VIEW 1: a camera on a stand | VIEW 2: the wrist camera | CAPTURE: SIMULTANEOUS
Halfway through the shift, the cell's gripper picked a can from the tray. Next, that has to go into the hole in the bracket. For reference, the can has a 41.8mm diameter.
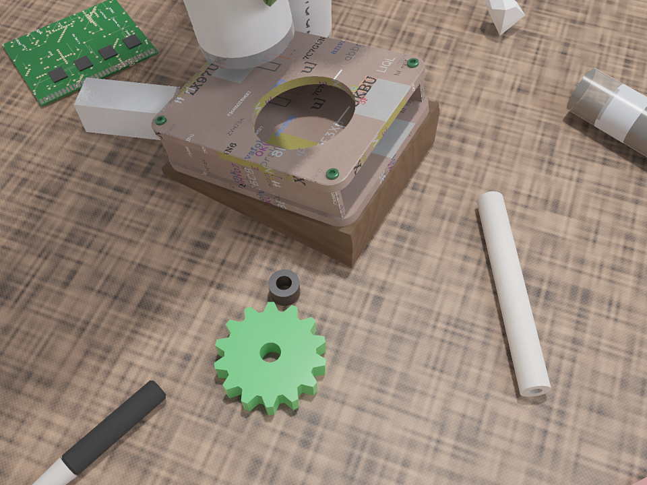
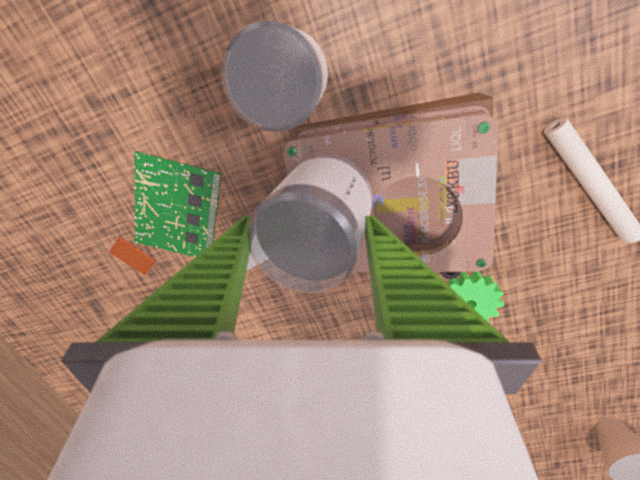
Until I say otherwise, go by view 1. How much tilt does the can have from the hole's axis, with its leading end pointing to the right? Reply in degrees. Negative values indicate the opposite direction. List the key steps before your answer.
Leading end at (248, 41)
10 mm back along its center line: (243, 22)
If it were straight, that would be at (242, 22)
The difference has a component of 0.8 px to the right
At about 2.33 px/mm, that's 0.8 / 2.33 = 0.3 mm
Its tail end leans asin(0.3 / 10) = 2° that way, so its leading end points to the left
So: -2
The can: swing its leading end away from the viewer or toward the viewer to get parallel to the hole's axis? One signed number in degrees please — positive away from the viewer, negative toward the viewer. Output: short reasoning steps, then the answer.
If it were straight, the can would be seen about 56° from end-on
It's seen about 55° from end-on
Its tail end leans 56 - 55 = 1° toward the viewer, so its leading end points away from the viewer
So: -1
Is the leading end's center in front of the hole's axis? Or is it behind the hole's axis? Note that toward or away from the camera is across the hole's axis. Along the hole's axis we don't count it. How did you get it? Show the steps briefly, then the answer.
View 1: leading end at (248, 41), hole at (303, 111)
View 2: leading end at (329, 195), hole at (415, 218)
Let g be the gap along the axis, d the offset away from view 1's camera, and s the offset to the right in view 1
s ≈ -13.4 mm
In view 1 it looks 35.4 mm out along the axis: 0.77 g + 0.64 d + 0.02 s = 35.4
In view 2 it looks -7.8 mm out along the axis: 0.44 g - 0.54 d - 0.72 s = -7.8
Solving: g = 11.6 mm, d = 41.8 mm
So: Behind
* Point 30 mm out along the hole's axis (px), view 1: (286, 52)
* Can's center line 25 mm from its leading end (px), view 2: (317, 217)
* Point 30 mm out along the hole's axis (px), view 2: (413, 249)
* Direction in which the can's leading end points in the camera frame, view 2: [0.23, -0.47, 0.85]
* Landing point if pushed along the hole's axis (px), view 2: (335, 187)
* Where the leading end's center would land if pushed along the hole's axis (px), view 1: (255, 62)
